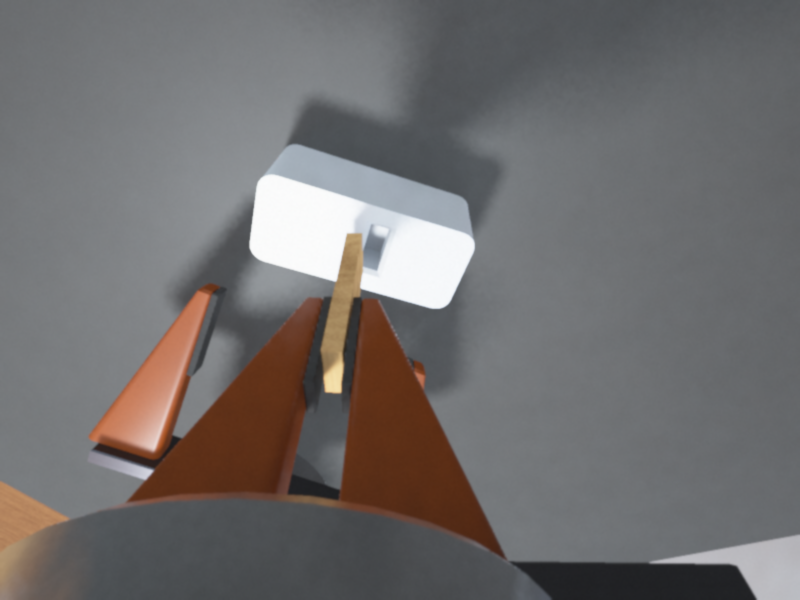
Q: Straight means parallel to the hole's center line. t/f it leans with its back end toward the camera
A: false
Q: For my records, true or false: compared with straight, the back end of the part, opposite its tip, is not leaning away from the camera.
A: False
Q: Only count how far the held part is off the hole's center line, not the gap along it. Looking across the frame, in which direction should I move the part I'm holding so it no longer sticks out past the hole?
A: To the right.
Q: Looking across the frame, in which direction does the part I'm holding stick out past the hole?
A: To the left.
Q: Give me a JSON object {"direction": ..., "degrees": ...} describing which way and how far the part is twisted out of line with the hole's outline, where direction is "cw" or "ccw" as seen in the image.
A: {"direction": "ccw", "degrees": 15}
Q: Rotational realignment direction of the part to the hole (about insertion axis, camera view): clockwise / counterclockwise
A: clockwise
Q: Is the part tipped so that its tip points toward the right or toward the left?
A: Its tip points toward the left.
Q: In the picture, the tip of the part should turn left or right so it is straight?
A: right
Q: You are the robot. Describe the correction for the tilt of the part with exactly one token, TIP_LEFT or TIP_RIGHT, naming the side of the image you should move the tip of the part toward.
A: TIP_RIGHT
